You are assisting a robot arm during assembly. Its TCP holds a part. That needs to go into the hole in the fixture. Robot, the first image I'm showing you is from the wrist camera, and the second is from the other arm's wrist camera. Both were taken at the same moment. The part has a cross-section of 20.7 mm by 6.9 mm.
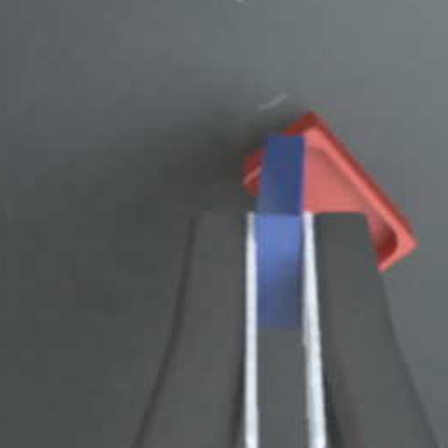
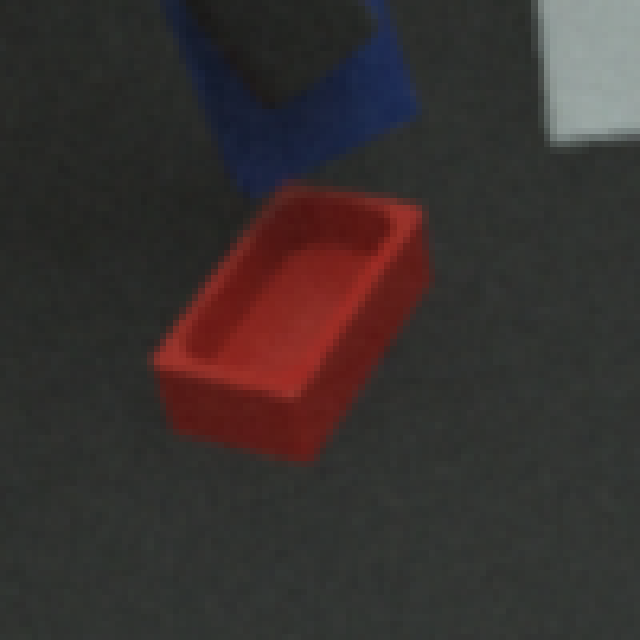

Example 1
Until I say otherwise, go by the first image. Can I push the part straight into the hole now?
No. Tilt the part's back end 5° right and 7° towards the camera, pivoting on its leading end. Twist it 39° counterclockwise, as seen from its back end. Shift the part 7.4 mm right and 10.2 mm away from the camera. Then push it straight in.
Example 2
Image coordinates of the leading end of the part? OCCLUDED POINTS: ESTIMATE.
x=286, y=187
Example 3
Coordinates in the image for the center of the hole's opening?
x=330, y=214
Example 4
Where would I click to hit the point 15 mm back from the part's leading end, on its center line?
x=281, y=232
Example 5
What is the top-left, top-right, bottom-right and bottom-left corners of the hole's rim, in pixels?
x=252, y=184, x=313, y=136, x=407, y=244, x=347, y=288
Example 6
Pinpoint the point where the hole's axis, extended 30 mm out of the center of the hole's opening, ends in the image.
x=343, y=290
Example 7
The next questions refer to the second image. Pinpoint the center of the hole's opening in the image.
x=289, y=281
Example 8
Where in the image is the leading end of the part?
x=324, y=143
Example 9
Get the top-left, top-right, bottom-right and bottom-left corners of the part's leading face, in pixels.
x=227, y=172, x=396, y=87, x=422, y=115, x=250, y=202
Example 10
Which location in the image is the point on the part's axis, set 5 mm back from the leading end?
x=311, y=107
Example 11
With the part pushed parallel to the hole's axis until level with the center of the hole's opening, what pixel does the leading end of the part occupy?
x=335, y=208
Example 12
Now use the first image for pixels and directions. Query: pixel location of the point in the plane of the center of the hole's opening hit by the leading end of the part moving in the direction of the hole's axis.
x=284, y=169
